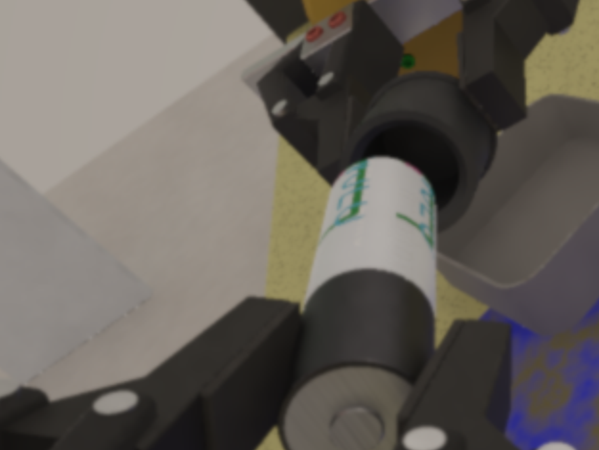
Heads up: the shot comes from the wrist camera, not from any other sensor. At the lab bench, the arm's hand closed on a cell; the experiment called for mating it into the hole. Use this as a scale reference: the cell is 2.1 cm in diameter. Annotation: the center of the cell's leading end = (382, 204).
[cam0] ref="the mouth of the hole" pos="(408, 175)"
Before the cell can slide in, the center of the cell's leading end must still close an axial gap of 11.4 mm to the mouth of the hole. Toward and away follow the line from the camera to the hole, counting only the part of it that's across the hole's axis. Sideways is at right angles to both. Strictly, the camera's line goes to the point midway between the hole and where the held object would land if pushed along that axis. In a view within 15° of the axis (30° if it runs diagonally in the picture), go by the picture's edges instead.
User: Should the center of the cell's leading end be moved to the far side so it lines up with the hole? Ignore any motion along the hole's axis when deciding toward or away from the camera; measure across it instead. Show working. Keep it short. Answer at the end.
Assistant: Tip at (382, 204), hole at (408, 175)
Gap along the axis ≈ 11.4 mm
Pushed straight in, it lands at (394, 184)
Its miss has a component of 13.9 px to the far side
Scale that way ≈ 4.29 px/mm
Offset = 13.9 / 4.29 = 3.2 mm
So: no
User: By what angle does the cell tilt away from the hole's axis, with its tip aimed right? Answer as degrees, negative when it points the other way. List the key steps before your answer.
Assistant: Tip at (382, 204)
50 mm back along its center line: (366, 343)
If it were straight, that would be at (308, 331)
The difference has a component of 56.4 px right
At about 6.56 px/mm, that's 56.4 / 6.56 = 8.6 mm
Its back end leans asin(8.6 / 50) = 10° that way, so its tip points left
So: -10
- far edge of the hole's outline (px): (385, 215)
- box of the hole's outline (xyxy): [358, 128, 458, 221]
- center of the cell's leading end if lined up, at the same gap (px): (396, 195)
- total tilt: 10°
